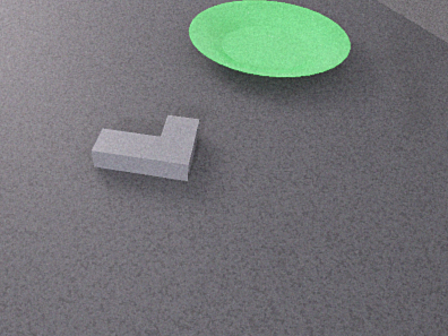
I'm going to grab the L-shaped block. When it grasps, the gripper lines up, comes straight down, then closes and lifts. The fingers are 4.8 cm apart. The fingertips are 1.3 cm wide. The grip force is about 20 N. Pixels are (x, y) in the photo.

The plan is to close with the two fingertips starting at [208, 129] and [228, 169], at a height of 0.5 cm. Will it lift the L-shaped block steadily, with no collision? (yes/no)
no
